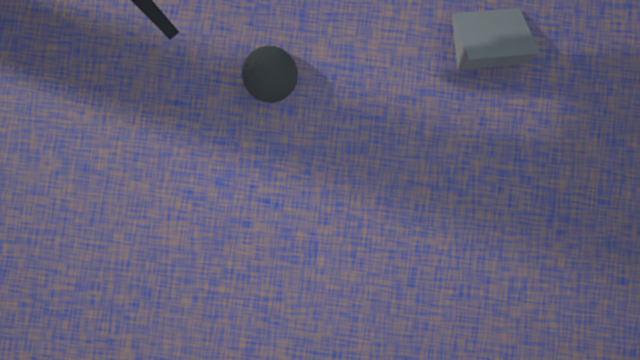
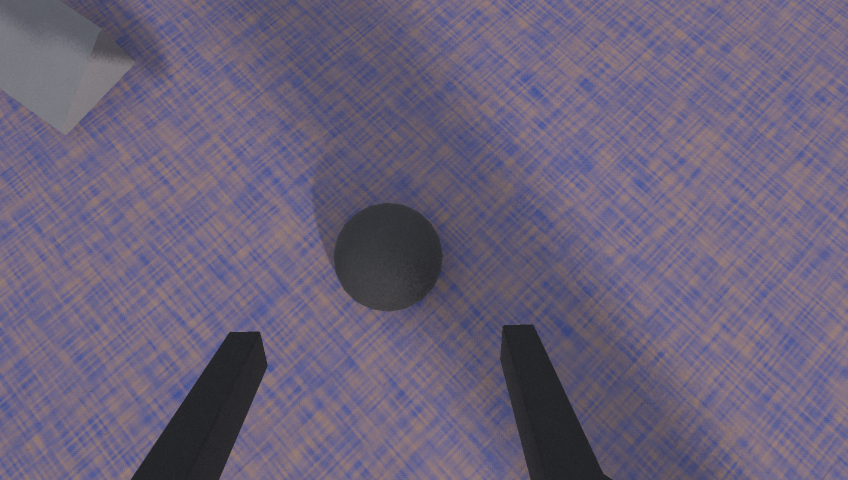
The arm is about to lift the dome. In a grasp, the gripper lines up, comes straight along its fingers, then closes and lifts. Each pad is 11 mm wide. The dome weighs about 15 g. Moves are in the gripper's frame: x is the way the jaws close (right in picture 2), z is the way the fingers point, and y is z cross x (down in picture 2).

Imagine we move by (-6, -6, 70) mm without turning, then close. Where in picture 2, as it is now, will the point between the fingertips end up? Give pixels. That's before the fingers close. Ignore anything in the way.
(378, 216)

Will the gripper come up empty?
Yes.
